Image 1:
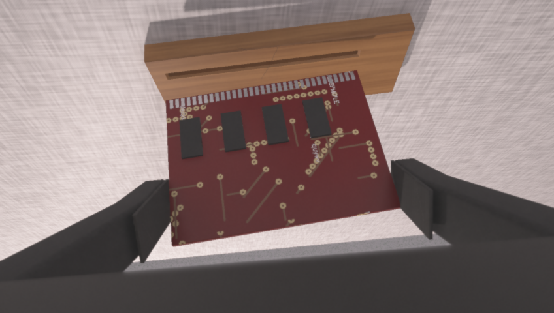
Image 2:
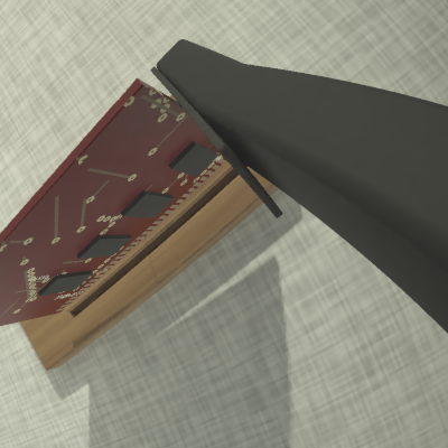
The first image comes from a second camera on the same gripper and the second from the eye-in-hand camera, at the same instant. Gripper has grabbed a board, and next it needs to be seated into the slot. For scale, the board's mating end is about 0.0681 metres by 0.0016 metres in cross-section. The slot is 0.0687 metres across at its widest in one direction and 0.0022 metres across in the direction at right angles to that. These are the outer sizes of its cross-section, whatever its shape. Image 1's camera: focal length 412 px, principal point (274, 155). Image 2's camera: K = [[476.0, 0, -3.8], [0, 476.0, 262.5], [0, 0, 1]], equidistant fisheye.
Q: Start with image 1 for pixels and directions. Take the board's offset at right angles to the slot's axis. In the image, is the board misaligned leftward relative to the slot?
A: Yes
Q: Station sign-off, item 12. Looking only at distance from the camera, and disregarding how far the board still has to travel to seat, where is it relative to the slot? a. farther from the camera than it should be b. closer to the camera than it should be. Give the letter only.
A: a
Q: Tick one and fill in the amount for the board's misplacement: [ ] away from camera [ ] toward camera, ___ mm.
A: Away from camera, 1.4 mm
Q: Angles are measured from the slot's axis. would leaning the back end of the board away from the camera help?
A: yes
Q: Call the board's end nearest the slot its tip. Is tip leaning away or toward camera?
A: away
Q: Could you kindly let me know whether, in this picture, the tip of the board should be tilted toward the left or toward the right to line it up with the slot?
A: The tip should be tilted toward the right.
